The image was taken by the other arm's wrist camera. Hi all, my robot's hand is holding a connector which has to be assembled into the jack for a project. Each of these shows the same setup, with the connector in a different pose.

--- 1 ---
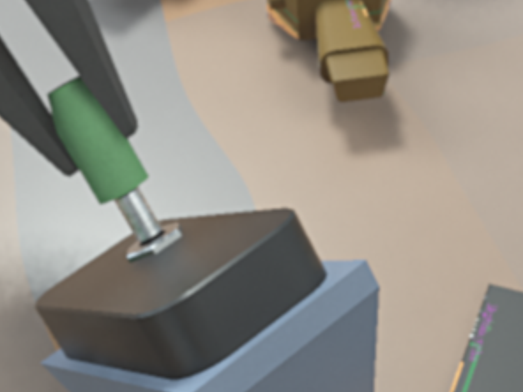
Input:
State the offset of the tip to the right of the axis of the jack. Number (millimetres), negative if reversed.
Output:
0.0
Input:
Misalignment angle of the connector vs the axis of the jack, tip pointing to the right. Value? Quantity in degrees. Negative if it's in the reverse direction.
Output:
0
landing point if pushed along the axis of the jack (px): (152, 238)
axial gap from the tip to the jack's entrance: 0.2 mm

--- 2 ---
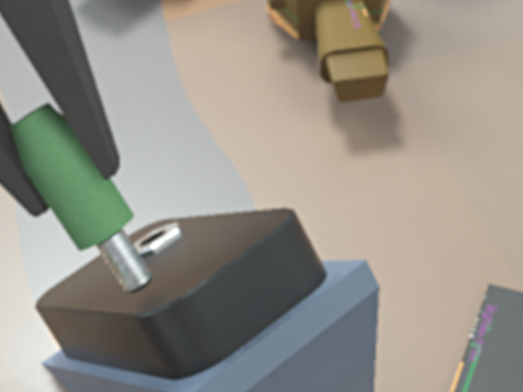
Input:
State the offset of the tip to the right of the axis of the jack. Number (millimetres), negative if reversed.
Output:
-6.2
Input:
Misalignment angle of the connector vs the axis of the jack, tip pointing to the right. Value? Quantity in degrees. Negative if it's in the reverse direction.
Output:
2
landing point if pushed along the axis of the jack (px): (141, 287)
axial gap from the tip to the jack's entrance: 0.2 mm

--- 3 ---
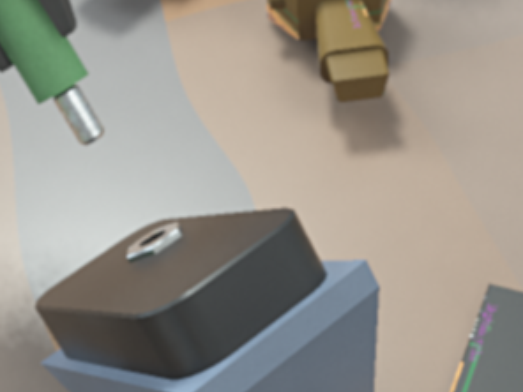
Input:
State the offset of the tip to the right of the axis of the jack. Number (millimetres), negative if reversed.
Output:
-0.2
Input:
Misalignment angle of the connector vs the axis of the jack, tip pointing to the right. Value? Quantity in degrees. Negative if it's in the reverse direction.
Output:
1
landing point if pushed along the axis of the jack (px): (152, 240)
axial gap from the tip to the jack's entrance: 22.3 mm

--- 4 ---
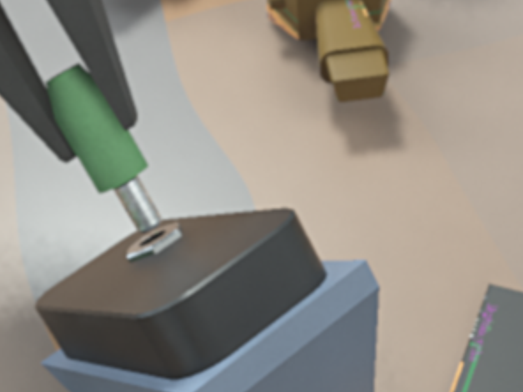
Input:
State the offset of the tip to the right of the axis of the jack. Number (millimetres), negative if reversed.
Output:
0.9
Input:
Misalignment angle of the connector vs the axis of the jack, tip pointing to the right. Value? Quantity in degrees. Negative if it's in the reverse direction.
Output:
0
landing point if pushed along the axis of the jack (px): (157, 237)
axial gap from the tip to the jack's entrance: 2.2 mm

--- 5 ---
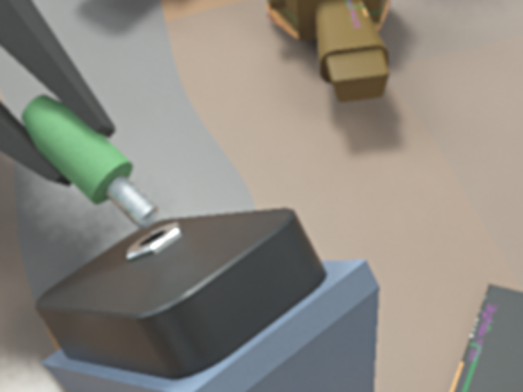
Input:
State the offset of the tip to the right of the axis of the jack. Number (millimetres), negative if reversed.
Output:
1.6
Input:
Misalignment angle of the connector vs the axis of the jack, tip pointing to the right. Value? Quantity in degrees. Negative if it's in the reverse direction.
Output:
16
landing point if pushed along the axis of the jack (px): (159, 235)
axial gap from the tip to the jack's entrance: 3.5 mm

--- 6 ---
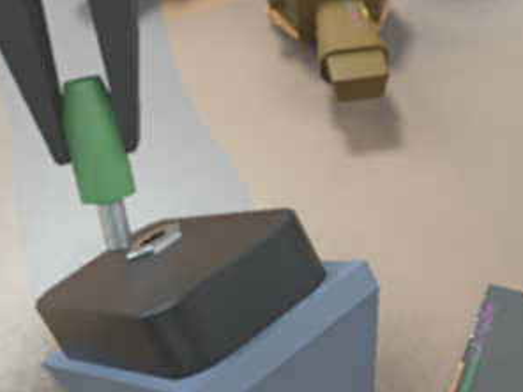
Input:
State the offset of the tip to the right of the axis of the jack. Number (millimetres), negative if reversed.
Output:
-6.5
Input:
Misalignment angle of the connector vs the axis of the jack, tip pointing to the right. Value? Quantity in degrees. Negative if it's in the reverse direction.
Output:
-17
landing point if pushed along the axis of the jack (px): (123, 253)
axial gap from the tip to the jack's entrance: 0.9 mm

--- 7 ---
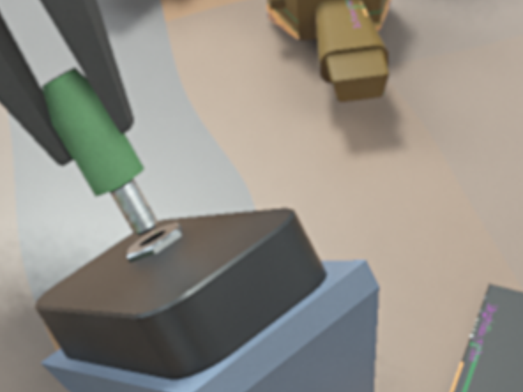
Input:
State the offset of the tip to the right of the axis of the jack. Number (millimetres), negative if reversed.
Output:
0.0
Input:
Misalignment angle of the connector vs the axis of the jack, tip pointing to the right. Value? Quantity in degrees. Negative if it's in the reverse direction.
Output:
0
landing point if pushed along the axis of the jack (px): (152, 238)
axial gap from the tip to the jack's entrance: 1.9 mm

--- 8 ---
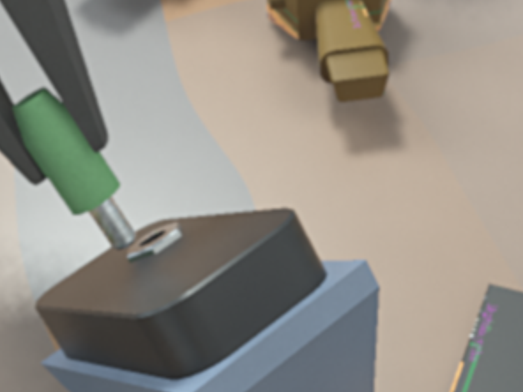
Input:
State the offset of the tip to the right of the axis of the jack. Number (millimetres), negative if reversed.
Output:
-5.0
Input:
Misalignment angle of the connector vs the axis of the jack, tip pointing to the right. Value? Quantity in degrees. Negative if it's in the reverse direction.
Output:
3
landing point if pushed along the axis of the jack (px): (130, 250)
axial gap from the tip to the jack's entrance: 1.6 mm
